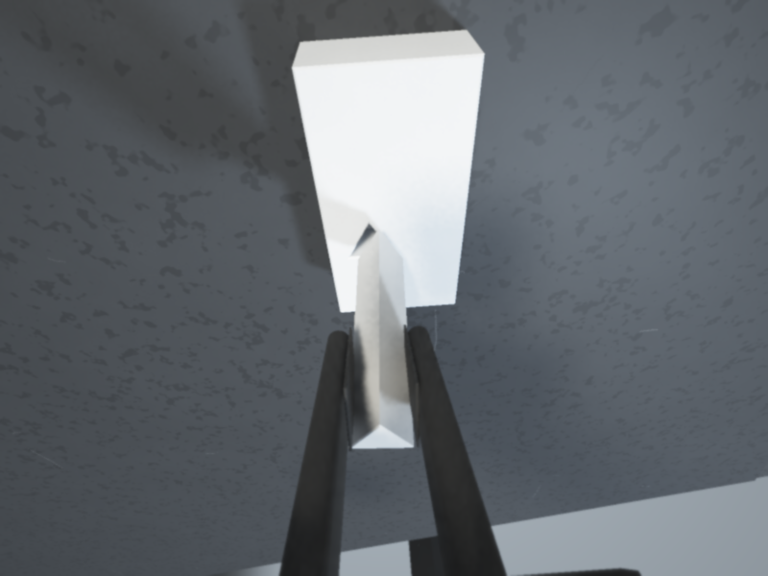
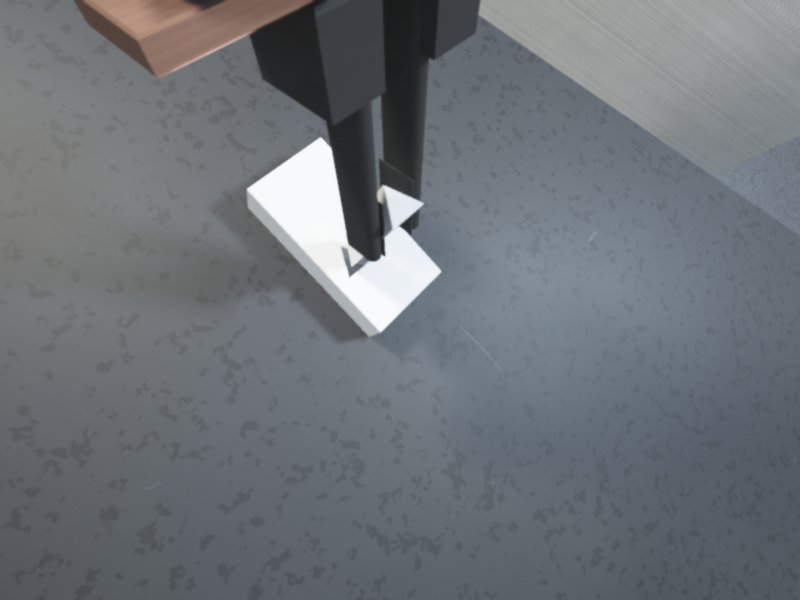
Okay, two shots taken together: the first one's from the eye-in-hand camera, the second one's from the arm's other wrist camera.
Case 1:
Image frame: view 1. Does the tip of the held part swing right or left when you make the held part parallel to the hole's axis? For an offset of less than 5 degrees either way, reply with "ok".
ok
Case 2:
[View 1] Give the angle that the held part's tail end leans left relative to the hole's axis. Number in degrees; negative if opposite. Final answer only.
3
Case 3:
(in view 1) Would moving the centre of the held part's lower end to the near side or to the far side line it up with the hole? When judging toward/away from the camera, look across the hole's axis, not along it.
Far side
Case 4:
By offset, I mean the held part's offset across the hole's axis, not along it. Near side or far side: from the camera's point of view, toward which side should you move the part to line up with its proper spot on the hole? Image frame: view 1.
Far side
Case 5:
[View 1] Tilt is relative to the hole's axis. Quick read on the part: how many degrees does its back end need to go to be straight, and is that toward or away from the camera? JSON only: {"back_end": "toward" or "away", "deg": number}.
{"back_end": "toward", "deg": 3}
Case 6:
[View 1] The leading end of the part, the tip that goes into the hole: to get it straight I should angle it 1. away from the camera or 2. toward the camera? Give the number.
1
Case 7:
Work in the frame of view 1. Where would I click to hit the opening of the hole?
[371, 246]
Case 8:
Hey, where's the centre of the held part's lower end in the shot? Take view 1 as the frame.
[379, 248]
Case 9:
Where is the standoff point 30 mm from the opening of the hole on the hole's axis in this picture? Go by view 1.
[374, 314]
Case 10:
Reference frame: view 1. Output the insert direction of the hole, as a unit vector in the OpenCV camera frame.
[-0.05, -0.72, 0.69]
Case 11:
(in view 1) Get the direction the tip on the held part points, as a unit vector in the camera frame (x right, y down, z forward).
[-0.01, -0.75, 0.66]
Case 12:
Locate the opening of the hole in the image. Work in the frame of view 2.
[354, 260]
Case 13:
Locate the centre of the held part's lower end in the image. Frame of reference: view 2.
[357, 249]
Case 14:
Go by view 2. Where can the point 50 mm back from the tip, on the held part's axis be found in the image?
[389, 216]
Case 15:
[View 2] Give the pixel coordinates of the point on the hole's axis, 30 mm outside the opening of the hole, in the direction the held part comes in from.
[370, 240]
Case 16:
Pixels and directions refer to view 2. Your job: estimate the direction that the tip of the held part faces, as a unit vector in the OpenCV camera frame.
[-0.32, 0.12, 0.94]
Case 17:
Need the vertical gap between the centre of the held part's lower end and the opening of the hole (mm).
5 mm
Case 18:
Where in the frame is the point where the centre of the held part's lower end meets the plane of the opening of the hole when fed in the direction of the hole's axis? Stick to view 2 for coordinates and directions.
[354, 252]
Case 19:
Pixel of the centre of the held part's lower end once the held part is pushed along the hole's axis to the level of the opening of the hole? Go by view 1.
[379, 239]
